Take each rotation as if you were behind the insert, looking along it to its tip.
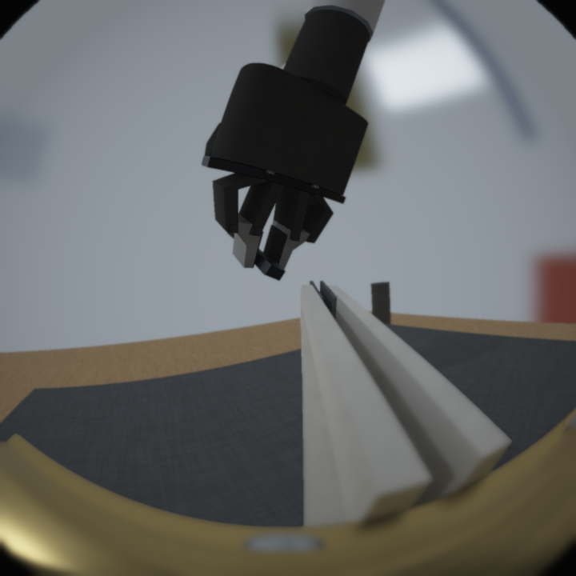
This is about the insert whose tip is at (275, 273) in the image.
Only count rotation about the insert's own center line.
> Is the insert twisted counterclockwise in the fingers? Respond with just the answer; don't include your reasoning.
Yes
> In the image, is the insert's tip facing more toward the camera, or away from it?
Toward
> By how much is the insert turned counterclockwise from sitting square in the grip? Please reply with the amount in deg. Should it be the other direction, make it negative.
18
